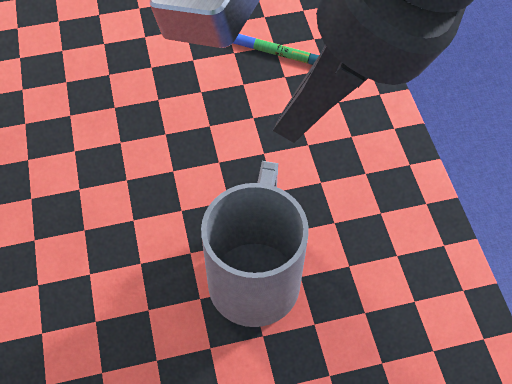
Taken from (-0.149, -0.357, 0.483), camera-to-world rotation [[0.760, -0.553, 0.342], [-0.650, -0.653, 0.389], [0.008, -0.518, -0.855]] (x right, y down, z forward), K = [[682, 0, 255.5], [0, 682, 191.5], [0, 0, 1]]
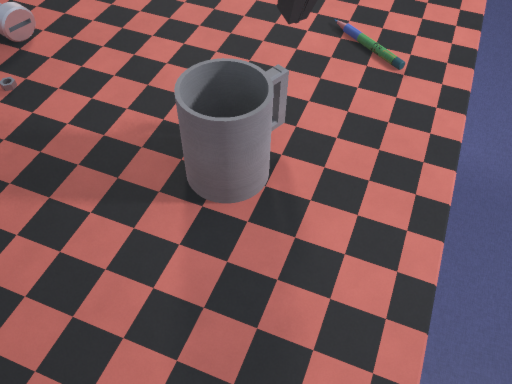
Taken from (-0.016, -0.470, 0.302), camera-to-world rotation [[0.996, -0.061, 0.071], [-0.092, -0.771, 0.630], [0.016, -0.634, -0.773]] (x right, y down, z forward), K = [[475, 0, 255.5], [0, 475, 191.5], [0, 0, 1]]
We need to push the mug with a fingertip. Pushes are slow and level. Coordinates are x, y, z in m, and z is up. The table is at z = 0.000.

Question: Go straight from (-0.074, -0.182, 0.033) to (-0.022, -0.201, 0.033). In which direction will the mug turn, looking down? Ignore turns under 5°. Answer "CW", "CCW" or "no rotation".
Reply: CCW
